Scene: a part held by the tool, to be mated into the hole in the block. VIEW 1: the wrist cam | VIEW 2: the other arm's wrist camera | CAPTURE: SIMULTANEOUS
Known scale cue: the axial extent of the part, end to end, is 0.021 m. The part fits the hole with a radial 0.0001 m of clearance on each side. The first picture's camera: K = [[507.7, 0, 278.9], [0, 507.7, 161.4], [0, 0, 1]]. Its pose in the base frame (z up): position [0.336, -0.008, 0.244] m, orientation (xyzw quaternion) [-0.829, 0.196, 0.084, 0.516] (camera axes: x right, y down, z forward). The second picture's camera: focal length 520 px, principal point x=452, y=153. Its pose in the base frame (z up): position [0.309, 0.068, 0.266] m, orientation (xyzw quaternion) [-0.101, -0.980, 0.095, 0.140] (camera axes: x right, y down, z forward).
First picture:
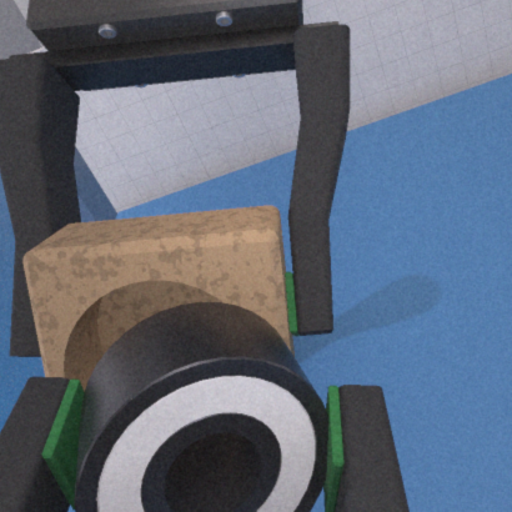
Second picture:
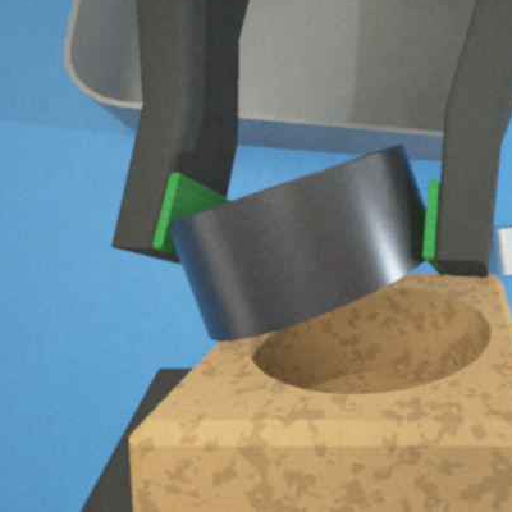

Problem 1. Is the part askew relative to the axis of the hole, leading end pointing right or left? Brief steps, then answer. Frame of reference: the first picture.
Leading end at x=194, y=401
20 mm back along its center line: x=213, y=474
If it were straight, that would be at x=172, y=477
The difference has a component of 38.2 px right
At about 5.9 px/mm, that's 38.2 / 5.9 = 6.5 mm
Its tail end leans asin(6.5 / 20) = 19° that way, so its leading end points left
Answer: left
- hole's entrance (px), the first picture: x=162, y=374
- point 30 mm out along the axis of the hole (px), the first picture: x=117, y=479
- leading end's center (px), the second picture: x=329, y=282
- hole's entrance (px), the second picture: x=374, y=328
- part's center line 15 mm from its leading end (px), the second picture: x=303, y=208
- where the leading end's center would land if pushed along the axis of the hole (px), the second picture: x=330, y=325
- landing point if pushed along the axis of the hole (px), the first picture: x=201, y=377
